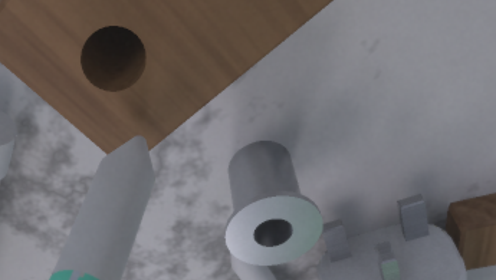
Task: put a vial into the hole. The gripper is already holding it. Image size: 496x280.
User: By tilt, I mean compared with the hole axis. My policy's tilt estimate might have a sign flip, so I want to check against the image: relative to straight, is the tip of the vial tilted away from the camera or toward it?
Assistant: The tip is tilted toward the camera.
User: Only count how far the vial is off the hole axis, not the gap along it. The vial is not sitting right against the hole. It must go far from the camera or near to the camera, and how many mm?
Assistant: Near to the camera, by 13.2 mm.
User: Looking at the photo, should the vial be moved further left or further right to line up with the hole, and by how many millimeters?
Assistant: Further left, 5.5 mm
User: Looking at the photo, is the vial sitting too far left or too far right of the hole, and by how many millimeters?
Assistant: Too far right, 5.5 mm
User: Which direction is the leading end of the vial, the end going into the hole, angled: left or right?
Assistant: right
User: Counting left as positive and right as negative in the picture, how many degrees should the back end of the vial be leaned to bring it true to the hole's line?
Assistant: -13°
